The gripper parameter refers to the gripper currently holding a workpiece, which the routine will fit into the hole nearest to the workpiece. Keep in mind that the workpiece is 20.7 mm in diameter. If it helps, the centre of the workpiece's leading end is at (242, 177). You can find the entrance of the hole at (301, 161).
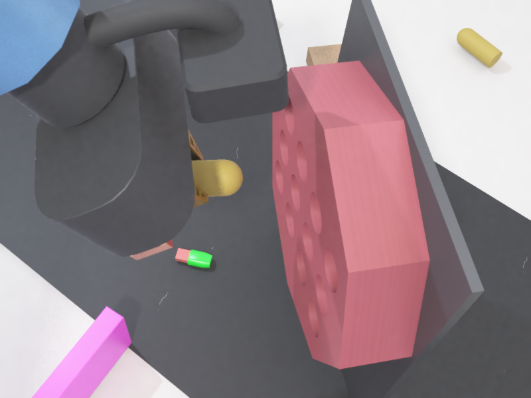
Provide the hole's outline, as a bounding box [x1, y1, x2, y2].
[296, 141, 307, 182]

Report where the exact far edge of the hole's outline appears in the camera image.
(297, 162)

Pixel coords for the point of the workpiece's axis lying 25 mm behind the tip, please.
(198, 178)

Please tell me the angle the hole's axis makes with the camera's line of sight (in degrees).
77.4°

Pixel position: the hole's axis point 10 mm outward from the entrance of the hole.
(284, 164)

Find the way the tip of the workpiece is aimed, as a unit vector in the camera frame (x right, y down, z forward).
[1.00, -0.04, 0.09]

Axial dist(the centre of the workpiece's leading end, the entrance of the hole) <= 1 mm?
No

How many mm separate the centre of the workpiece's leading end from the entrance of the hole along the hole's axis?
35.7 mm

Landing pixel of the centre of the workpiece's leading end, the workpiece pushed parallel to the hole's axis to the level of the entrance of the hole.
(303, 169)

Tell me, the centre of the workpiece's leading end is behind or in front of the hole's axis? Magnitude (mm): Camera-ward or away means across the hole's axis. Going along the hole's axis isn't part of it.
Unclear from this view: probably between 8.0 mm in front and 3.0 mm behind. I'd look again from closer, or from another side.

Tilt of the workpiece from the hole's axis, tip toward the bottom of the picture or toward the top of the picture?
Down

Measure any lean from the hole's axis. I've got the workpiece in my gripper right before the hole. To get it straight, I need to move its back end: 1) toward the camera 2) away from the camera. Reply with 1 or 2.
1

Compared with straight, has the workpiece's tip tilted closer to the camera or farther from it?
Closer to the camera.

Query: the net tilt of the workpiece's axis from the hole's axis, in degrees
6.6°
